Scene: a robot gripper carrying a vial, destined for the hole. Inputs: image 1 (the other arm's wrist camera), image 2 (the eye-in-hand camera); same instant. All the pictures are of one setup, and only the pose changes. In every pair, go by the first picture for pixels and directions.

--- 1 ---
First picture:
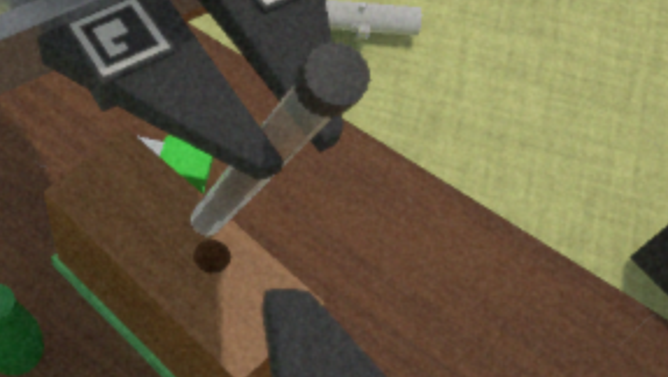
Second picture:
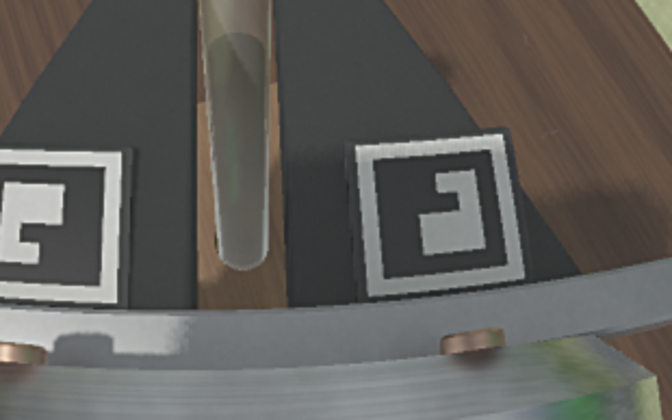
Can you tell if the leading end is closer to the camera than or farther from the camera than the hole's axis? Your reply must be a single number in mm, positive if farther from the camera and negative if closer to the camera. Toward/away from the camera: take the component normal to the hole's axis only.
4.0

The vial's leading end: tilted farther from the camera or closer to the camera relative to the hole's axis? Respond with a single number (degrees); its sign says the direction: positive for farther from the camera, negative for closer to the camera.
13

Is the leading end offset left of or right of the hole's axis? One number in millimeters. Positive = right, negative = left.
-3.3
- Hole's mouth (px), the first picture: (212, 256)

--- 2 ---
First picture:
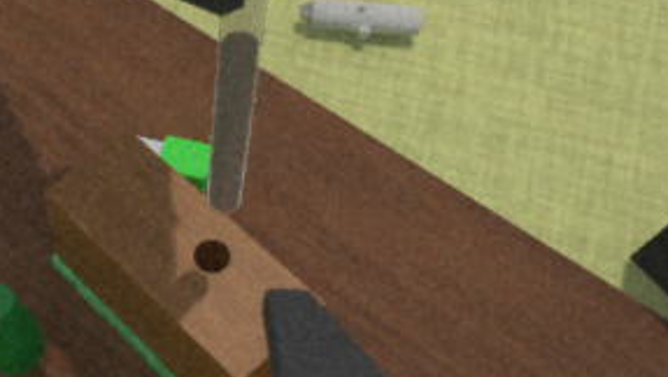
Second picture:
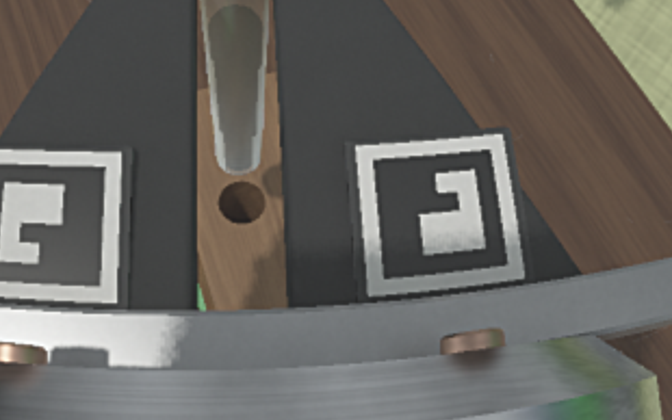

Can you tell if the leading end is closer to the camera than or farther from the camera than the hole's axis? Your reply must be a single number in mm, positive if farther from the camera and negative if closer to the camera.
1.5

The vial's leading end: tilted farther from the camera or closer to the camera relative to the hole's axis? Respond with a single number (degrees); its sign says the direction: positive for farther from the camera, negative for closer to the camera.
-5

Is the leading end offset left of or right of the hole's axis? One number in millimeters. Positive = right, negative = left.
0.5
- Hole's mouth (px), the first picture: (212, 256)

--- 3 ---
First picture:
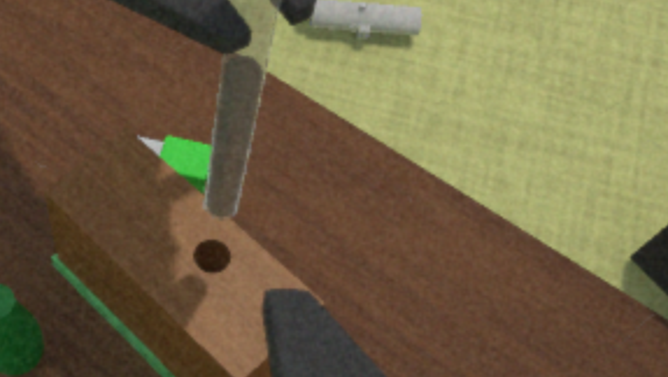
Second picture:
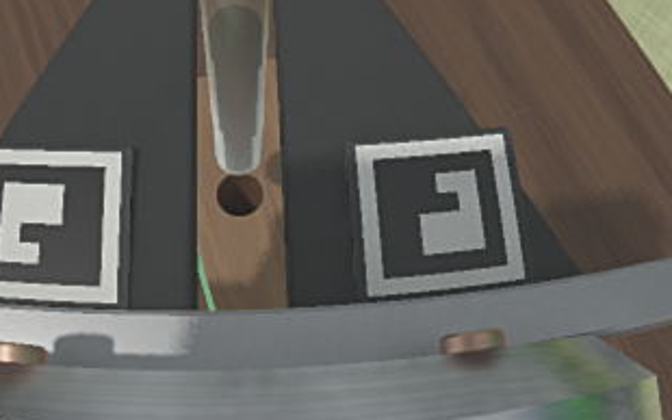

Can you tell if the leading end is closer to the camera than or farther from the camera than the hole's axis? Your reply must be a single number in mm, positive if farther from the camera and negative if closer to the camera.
0.0

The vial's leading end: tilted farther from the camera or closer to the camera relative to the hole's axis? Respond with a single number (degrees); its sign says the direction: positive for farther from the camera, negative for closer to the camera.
0

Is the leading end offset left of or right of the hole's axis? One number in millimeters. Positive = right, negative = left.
0.0
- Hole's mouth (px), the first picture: (212, 256)
